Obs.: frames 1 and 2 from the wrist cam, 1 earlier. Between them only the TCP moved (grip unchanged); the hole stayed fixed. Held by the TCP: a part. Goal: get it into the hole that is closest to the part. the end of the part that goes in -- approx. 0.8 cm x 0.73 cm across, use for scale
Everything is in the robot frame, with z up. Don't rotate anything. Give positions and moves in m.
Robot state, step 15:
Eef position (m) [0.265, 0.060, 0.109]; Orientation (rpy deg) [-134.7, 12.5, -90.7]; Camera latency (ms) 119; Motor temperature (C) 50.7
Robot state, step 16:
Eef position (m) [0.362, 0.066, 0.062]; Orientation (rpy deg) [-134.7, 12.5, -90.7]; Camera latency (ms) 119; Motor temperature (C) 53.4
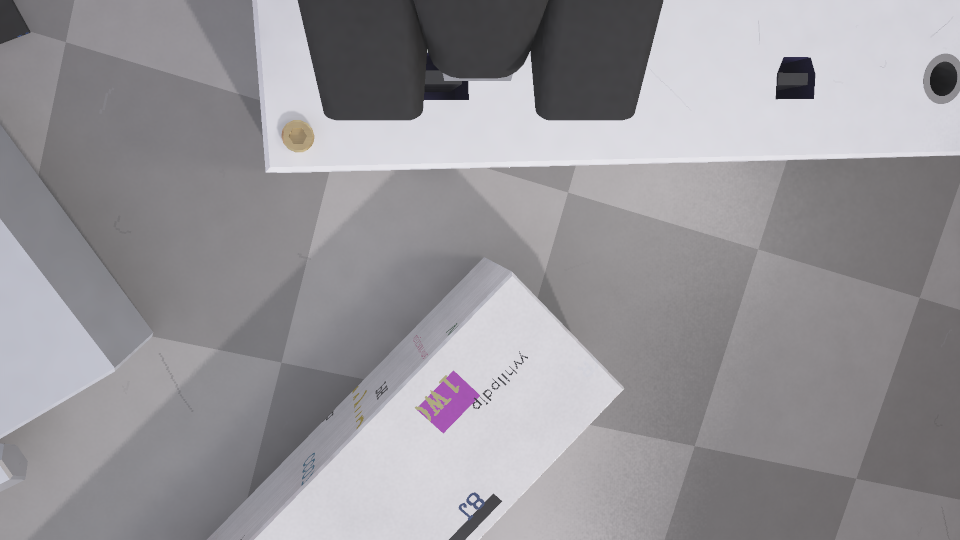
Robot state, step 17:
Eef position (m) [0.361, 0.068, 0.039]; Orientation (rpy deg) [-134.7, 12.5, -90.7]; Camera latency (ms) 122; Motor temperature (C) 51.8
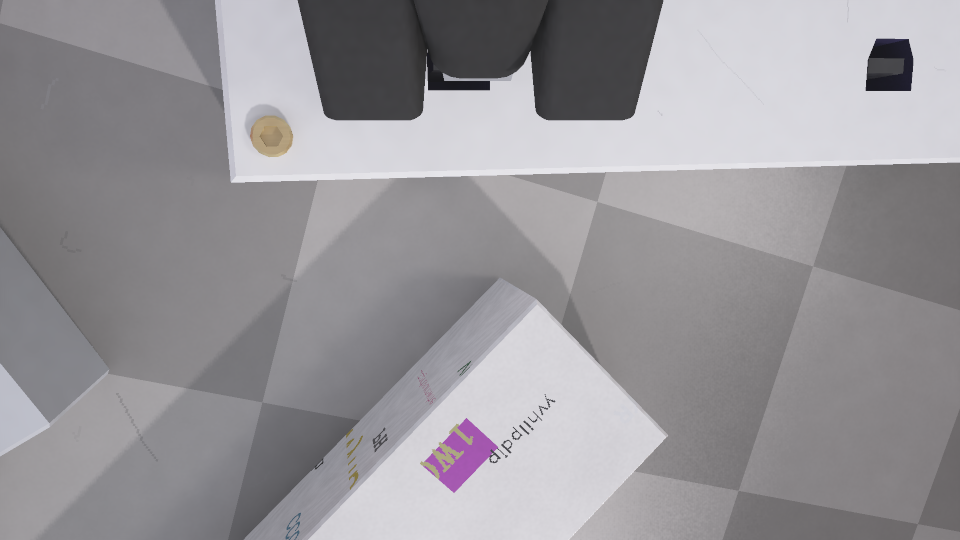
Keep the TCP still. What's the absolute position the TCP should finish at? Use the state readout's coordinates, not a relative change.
[0.361, 0.068, 0.039]
